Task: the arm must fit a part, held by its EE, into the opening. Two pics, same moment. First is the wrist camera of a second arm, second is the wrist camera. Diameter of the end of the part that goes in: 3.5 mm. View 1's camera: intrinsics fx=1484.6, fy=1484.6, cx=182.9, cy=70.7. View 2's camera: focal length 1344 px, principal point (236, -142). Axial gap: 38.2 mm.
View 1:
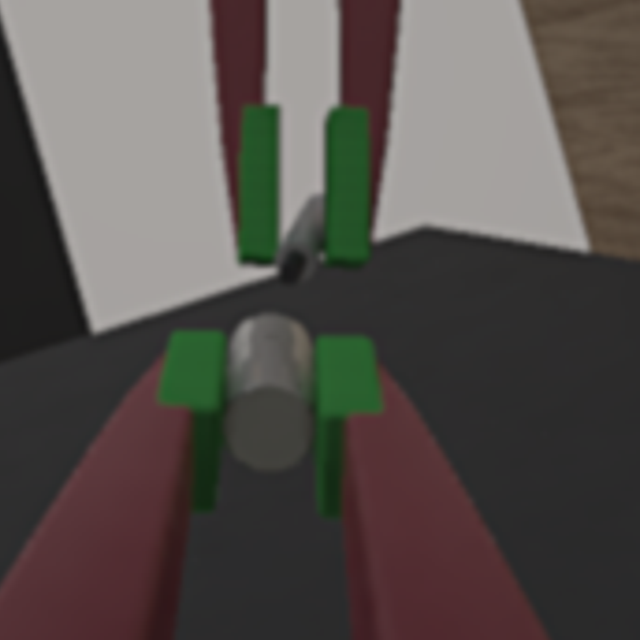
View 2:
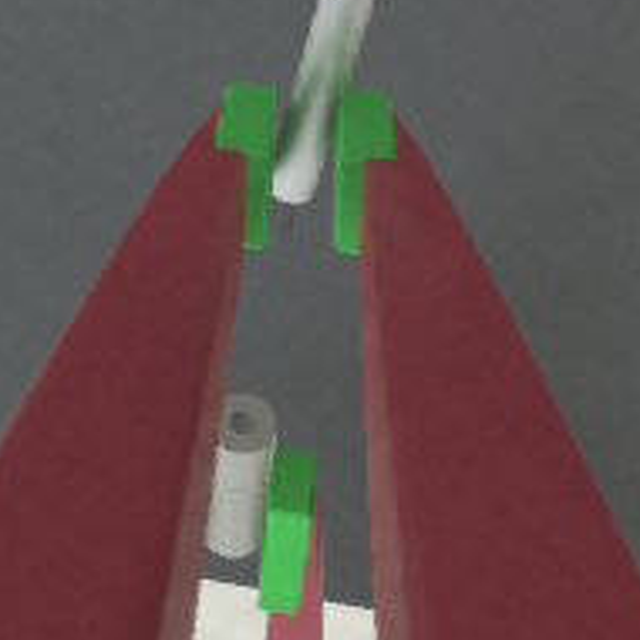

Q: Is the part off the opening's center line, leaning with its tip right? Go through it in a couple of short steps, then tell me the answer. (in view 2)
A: Tip at (278, 225)
30 mm back along its center line: (333, 44)
If it were straight, that would be at (297, 37)
The difference has a component of 36.4 px right
At about 8.58 px/mm, that's 36.4 / 8.58 = 4.2 mm
Its rear end leans asin(4.2 / 30) = 8° that way, so its tip points left
=> No

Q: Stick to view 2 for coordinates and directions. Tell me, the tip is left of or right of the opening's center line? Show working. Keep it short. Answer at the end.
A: Tip at (278, 225), opening at (242, 422)
Gap along the axis ≈ 38.2 mm
Pushed straight in, it lands at (258, 421)
Its miss has a component of 16.0 px right
Scale that way ≈ 7.06 px/mm
Offset = 16.0 / 7.06 = 2.3 mm
=> Right

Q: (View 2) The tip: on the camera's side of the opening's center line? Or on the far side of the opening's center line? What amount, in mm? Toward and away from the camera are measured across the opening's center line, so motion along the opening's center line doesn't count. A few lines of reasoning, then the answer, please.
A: View 2: tip at (278, 225), opening at (242, 422)
View 1: tip at (288, 274), opening at (271, 354)
Let g be the gap along the axis, d the offset away from view 2's camera, and s the offset to the right in view 2
s ≈ 2.3 mm
In view 2 it looks 23.7 mm out along the axis: 0.61 g + 0.79 d - 0.01 s = 23.7
In view 1 it looks 11.5 mm out along the axis: 0.31 g - 0.95 d + 0.02 s = 11.5
Solving: g = 38.3 mm, d = 0.4 mm
=> Far side, 0.4 mm
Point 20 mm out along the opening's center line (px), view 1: (272, 306)
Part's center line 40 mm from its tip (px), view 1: (321, 211)
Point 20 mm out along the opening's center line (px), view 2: (251, 325)
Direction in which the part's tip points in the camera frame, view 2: [-0.20, 0.84, 0.50]
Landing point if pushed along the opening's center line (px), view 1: (289, 358)
